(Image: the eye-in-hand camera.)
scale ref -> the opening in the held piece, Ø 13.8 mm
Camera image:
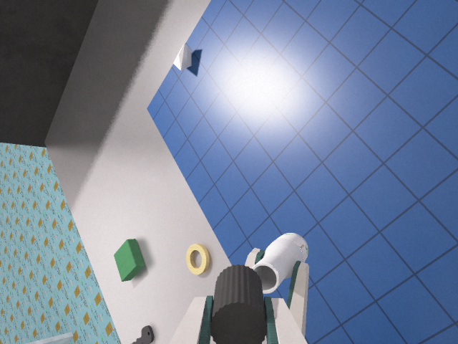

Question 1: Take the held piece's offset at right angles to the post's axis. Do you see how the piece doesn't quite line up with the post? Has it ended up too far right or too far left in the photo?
It's ended up too far left.
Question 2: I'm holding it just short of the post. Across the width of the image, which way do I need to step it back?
To the right.
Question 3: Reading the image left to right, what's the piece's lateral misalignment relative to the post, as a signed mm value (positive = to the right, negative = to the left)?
-6.1 mm
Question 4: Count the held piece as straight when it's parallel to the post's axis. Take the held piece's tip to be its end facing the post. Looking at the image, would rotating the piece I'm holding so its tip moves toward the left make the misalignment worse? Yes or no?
Yes
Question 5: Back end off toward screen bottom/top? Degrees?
Toward screen bottom, 10°
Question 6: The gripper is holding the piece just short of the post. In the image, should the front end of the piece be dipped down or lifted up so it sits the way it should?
down
